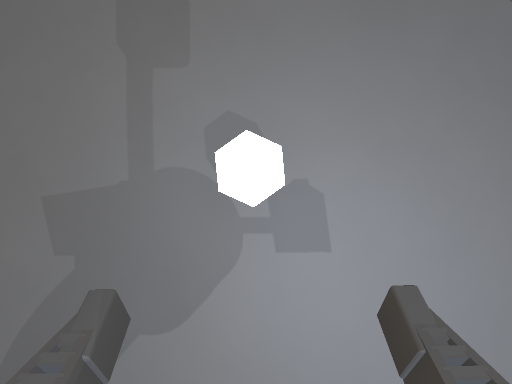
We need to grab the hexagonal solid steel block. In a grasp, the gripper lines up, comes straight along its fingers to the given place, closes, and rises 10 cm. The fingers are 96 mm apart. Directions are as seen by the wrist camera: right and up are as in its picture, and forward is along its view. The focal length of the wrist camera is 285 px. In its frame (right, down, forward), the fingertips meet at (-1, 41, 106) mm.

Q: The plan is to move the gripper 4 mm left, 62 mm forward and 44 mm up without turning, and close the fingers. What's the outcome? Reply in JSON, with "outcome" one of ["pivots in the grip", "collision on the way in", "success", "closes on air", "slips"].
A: {"outcome": "success"}

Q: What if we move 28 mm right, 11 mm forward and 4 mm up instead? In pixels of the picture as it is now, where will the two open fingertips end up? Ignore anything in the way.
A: (205, 284) and (438, 281)

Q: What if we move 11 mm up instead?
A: (124, 276) and (382, 272)
